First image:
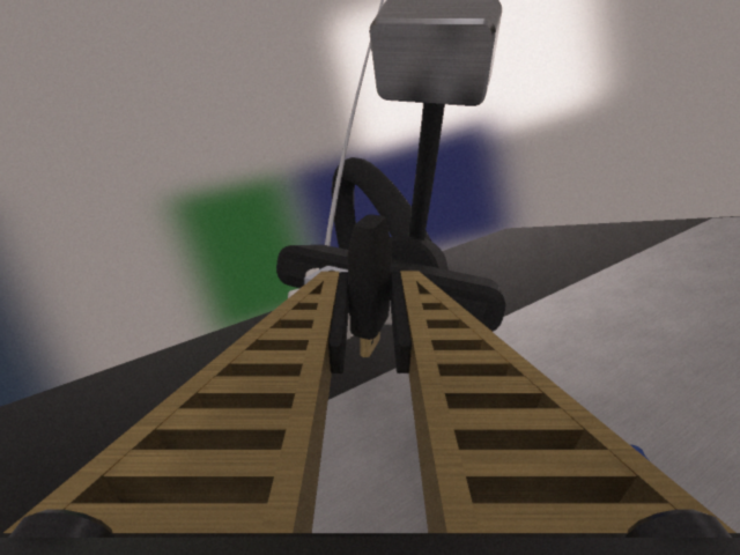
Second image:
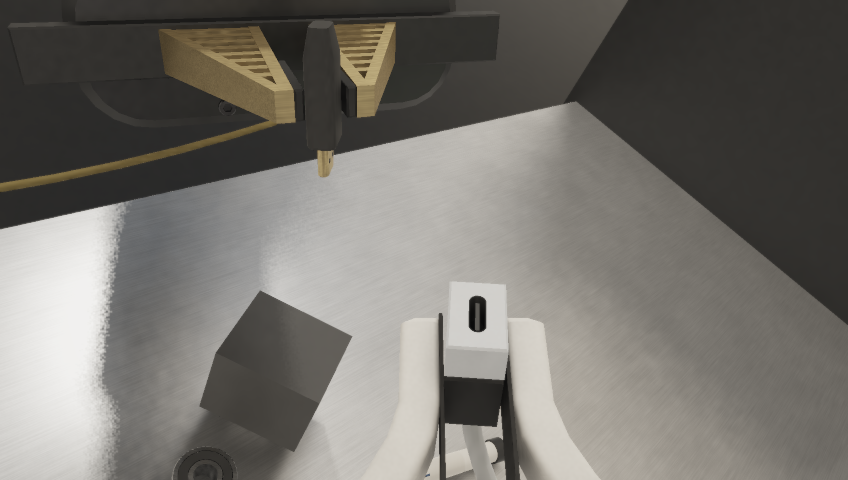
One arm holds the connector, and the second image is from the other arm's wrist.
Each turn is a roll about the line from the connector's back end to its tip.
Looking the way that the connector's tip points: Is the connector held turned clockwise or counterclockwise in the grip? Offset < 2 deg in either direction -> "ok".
clockwise
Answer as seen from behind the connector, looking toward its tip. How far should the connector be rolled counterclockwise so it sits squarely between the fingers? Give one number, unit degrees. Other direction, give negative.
23
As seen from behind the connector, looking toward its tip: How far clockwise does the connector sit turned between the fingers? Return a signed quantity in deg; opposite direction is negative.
23
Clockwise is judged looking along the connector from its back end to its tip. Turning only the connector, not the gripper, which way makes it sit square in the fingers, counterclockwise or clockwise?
counterclockwise
